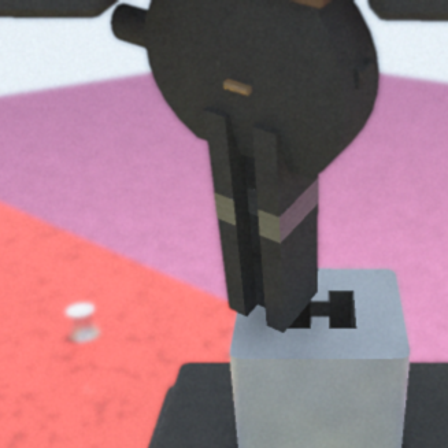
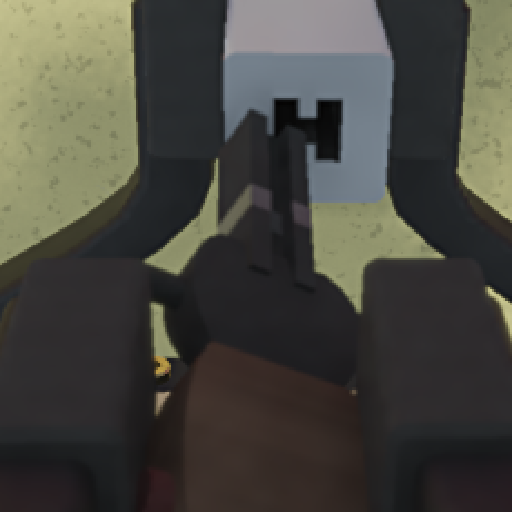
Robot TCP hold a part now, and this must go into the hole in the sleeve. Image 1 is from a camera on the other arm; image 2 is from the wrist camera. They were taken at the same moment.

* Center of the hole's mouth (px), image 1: (320, 308)
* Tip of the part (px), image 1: (273, 302)
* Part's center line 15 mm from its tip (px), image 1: (263, 124)
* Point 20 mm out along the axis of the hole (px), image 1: (320, 28)
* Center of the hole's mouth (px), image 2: (307, 130)
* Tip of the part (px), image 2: (262, 140)
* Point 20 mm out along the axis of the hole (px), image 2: (320, 269)
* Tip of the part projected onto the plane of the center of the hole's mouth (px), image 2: (261, 135)
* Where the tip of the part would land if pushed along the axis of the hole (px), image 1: (274, 312)
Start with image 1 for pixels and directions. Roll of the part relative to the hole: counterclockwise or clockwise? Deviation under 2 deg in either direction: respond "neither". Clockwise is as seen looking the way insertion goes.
Clockwise
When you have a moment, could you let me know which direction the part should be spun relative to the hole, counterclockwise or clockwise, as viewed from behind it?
Counterclockwise
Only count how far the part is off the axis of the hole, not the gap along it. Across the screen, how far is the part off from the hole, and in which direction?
3.5 mm to the left
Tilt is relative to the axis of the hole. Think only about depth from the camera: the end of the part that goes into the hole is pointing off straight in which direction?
Away from the camera
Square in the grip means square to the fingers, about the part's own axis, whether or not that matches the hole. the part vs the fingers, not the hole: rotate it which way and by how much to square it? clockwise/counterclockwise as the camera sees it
counterclockwise, 29.9°
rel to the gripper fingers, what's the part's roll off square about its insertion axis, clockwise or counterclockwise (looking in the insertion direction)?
clockwise
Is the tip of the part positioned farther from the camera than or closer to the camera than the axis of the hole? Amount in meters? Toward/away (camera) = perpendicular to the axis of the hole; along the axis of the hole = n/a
0.0003 m closer
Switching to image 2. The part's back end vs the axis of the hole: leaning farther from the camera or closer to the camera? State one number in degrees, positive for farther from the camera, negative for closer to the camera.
+13.5
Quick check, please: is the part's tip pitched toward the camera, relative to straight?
Yes
